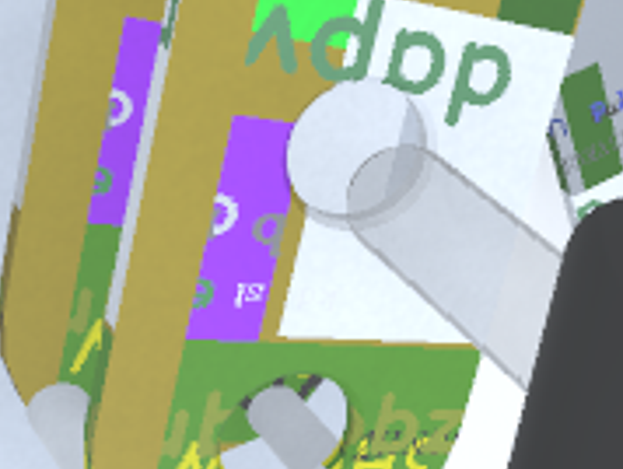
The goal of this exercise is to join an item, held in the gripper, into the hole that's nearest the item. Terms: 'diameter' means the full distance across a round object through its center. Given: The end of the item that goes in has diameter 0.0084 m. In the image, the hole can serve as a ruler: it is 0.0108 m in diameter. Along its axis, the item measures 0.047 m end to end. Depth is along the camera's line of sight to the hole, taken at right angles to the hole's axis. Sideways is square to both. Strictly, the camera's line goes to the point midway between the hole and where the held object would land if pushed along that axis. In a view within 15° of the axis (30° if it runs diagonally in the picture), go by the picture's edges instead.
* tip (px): (395,195)
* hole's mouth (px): (362,155)
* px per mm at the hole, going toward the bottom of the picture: 13.7
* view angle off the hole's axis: 33 degrees
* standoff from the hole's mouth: 4.8 mm
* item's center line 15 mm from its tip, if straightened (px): (500,284)
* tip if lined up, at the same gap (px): (392,180)
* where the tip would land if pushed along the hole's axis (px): (365,170)

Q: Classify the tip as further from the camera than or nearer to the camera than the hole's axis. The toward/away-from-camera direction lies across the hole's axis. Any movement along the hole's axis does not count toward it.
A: further
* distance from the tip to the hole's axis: 1.2 mm
